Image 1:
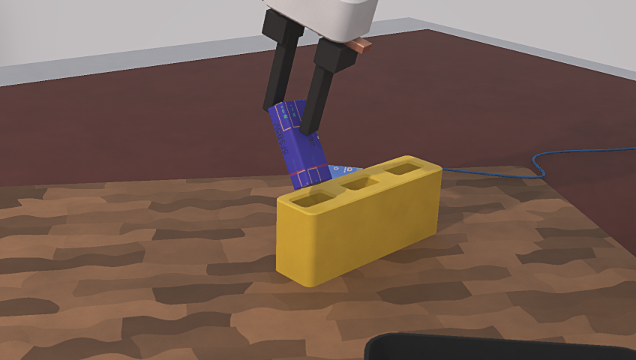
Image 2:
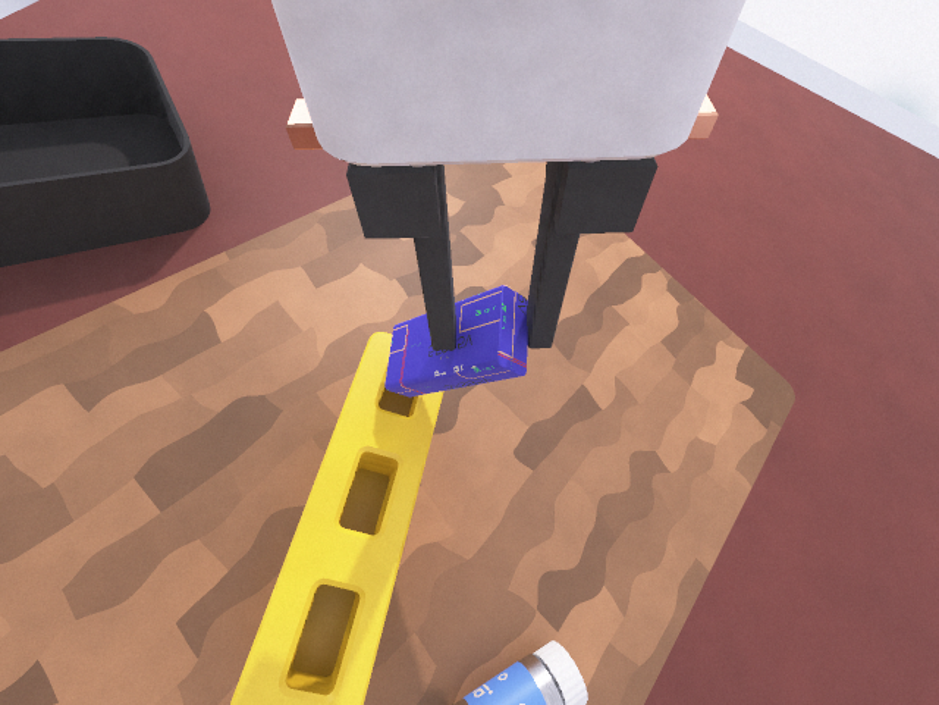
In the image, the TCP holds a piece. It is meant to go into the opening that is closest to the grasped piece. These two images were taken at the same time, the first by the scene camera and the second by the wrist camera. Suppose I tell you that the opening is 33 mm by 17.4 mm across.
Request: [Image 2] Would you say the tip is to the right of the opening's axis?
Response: no
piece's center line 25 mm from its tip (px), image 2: [439, 350]

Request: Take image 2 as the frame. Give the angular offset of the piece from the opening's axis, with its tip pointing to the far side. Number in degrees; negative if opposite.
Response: 1
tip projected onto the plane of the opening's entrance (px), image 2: [398, 372]
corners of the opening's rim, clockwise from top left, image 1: [289, 199], [320, 189], [335, 196], [305, 206]
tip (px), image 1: [313, 184]
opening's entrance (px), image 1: [313, 198]

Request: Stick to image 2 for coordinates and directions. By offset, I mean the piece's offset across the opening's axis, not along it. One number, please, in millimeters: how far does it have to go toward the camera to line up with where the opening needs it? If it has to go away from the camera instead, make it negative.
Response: +3.3 mm

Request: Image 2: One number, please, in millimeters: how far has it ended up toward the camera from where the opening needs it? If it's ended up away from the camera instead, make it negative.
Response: -3.3 mm

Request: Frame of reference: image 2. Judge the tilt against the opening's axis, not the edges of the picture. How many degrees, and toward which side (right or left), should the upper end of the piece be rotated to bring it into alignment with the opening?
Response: 32° to the left
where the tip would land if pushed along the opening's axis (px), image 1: [313, 200]
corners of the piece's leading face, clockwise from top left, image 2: [394, 324], [419, 335], [411, 397], [384, 388]

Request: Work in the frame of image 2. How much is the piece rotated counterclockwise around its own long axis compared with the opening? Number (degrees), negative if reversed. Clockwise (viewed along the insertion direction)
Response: 12

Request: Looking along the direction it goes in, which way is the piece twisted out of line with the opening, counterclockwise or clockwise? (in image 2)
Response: It's twisted 12° counterclockwise out of line.
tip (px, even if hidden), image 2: [403, 360]
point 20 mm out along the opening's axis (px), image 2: [411, 364]
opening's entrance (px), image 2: [404, 381]
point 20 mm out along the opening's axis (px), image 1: [313, 174]
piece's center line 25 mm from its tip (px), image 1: [303, 153]
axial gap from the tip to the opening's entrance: 13.7 mm

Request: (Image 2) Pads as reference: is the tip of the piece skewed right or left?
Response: left
